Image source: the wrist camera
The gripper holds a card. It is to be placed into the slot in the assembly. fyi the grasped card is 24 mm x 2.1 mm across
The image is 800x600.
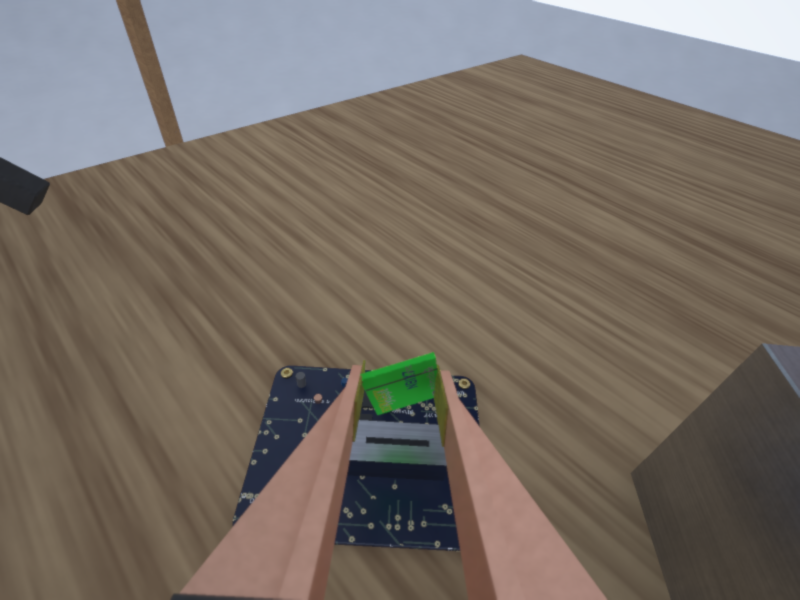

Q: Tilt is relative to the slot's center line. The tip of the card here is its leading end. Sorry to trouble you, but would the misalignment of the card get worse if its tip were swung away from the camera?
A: Yes

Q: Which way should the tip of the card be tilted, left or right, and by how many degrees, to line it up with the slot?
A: Left, 9 degrees

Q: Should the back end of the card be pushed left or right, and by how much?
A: Right, 9°

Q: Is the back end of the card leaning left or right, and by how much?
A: Left, 9°

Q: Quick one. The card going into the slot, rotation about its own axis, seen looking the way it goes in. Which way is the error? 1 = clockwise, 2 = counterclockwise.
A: 2

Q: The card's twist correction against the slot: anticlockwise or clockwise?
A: The twist correction is clockwise.

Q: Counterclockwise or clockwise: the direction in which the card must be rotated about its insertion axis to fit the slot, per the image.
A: clockwise

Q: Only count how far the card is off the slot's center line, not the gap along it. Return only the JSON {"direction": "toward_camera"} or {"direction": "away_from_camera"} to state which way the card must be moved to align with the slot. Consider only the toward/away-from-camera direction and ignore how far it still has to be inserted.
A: {"direction": "toward_camera"}

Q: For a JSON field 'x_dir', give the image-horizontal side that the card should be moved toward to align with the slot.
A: left

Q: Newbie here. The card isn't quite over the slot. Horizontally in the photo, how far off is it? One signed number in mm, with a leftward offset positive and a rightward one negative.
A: -2.3 mm

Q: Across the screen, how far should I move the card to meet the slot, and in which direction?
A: 2.3 mm to the left

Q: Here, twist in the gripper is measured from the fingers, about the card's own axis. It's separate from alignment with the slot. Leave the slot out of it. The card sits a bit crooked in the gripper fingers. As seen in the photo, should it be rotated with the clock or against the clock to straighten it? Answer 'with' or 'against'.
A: with
